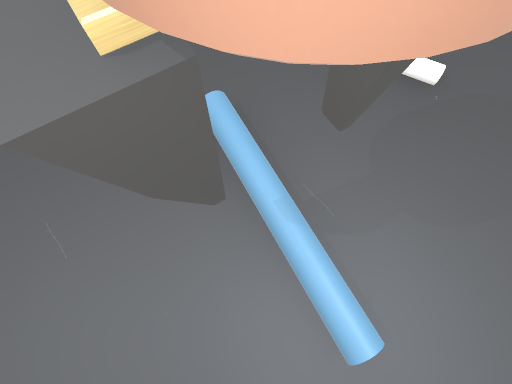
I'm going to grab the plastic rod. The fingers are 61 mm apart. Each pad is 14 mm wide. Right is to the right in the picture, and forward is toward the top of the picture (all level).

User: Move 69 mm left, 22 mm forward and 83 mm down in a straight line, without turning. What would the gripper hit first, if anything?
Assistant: The plastic rod
